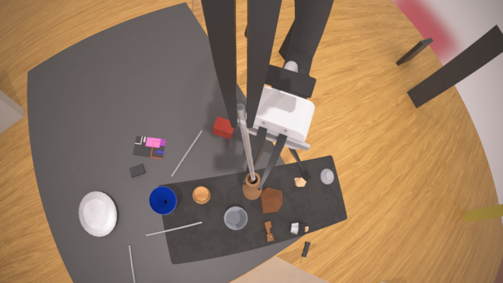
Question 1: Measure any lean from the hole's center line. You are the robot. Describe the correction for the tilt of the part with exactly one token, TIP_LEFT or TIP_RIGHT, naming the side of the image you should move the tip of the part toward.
TIP_LEFT

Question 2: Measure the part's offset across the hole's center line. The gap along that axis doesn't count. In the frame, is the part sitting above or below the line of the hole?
Below
